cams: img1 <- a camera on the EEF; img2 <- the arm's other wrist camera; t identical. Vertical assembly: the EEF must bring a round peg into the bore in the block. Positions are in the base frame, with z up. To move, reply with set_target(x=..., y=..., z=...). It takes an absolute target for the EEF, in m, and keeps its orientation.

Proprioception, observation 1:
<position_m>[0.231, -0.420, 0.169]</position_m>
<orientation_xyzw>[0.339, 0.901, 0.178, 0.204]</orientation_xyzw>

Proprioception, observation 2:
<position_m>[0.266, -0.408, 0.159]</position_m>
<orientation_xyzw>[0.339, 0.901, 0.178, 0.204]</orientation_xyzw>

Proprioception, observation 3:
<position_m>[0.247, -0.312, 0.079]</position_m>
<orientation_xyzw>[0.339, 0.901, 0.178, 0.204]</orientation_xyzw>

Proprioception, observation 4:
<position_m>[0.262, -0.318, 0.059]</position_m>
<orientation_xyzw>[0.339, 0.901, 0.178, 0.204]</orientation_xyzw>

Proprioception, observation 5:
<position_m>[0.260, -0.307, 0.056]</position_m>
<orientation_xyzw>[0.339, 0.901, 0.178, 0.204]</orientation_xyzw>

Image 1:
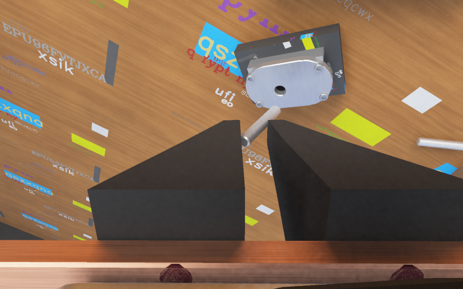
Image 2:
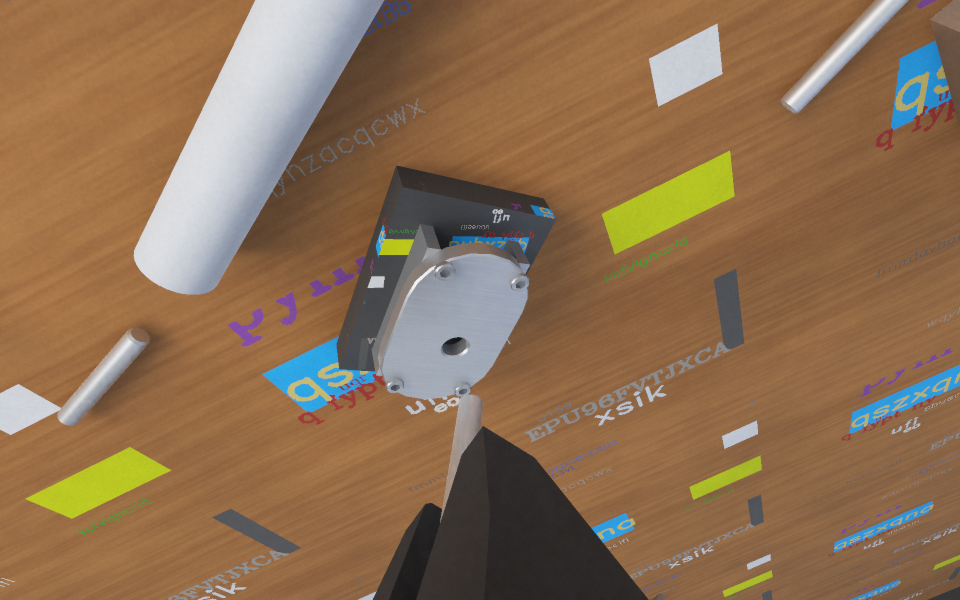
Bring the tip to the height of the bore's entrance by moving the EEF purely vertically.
set_target(x=0.260, y=-0.307, z=0.039)
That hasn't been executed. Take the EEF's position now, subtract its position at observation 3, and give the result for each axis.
[0.013, 0.005, -0.023]
